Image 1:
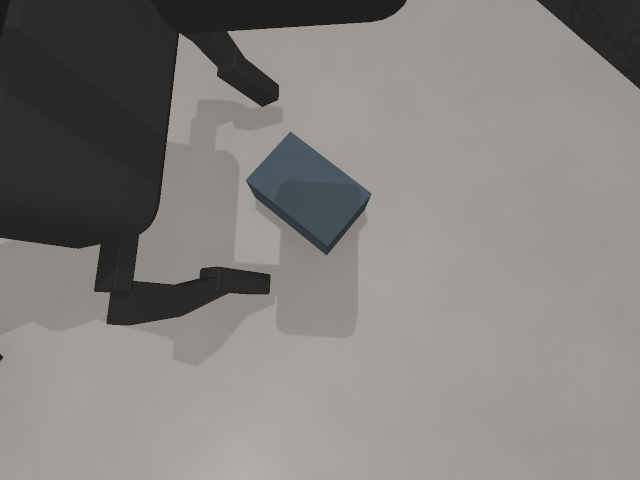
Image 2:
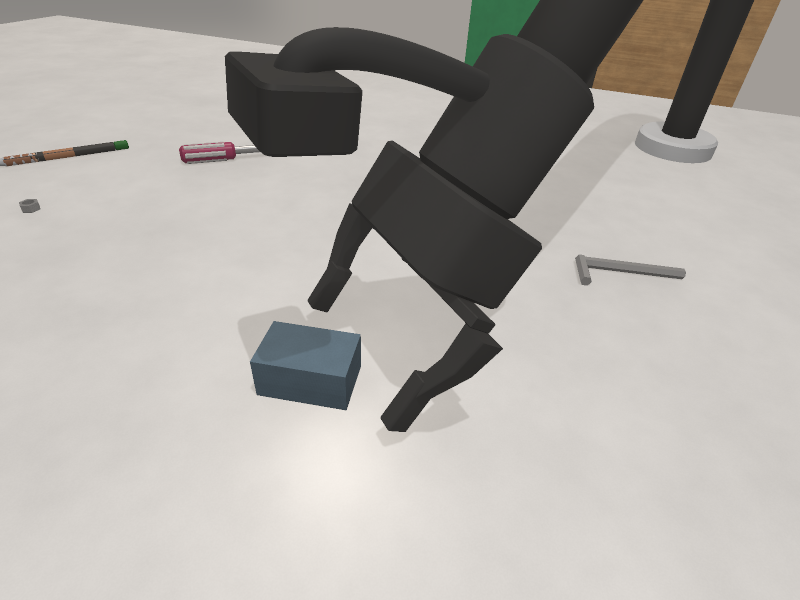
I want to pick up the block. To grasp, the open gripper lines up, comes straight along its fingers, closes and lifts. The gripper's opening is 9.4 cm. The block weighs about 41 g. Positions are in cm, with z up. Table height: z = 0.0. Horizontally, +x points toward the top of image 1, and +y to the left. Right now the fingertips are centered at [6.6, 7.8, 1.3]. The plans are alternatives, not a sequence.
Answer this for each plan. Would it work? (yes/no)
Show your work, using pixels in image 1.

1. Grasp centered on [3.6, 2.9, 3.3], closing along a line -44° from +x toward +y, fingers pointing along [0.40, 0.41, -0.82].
Open fingertips: [290, 310] and [431, 164]
Their height above the table: 3.3 cm
Way in: clear.
Between the pads: nothing. They close 1.0 cm short of it.
Answer: no

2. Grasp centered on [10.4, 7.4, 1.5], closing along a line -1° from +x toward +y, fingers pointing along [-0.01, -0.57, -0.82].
Open fingertips: [269, 200] and [277, 41]
Their height above the table: 1.5 cm
Way in: a finger hits the block at [264, 194].
Answer: no
